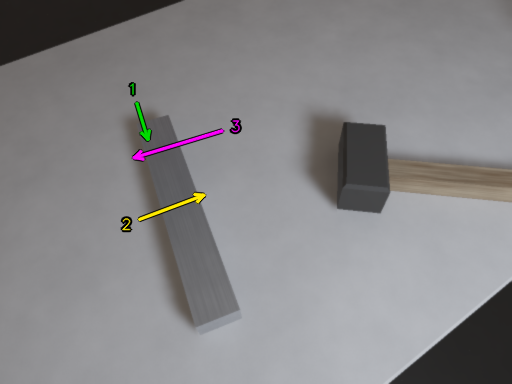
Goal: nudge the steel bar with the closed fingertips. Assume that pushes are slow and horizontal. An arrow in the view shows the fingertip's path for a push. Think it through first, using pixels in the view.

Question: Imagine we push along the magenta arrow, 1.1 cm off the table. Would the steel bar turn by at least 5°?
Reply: Center of mass: (181, 207)
Path: (221, 130) to (134, 157)
Looking along the push, its line passes 7.9 cm right of the center of mass.
Pushing on the right turns it counterclockwise.
Answer: Yes.
